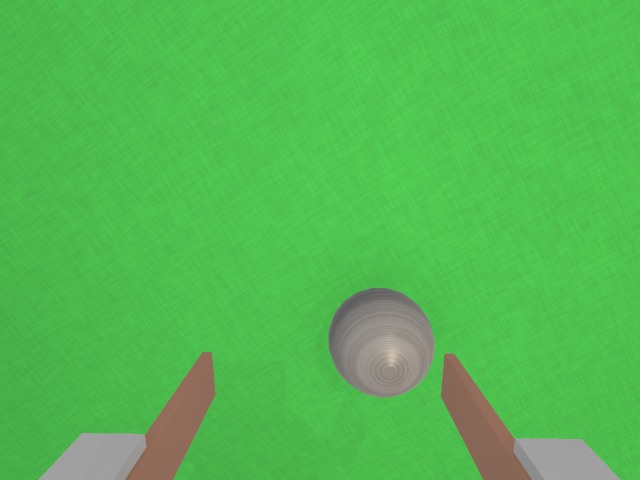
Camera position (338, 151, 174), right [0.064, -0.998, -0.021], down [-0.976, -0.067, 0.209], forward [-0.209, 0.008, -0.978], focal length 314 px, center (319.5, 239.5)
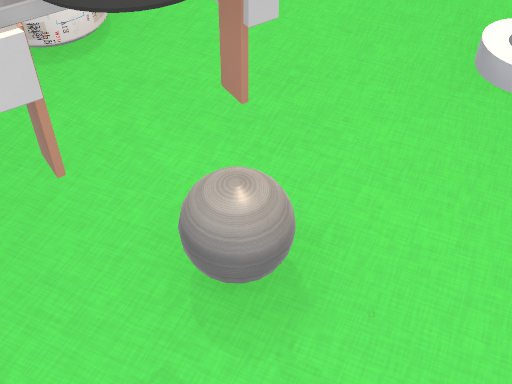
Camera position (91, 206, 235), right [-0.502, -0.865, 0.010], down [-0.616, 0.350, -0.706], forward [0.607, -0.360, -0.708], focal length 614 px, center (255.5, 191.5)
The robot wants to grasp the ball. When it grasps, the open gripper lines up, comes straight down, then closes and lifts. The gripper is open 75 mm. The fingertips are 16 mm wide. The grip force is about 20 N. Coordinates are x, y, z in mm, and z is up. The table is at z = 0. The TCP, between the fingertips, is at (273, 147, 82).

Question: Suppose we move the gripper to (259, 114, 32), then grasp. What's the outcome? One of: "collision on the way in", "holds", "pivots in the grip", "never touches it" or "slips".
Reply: holds
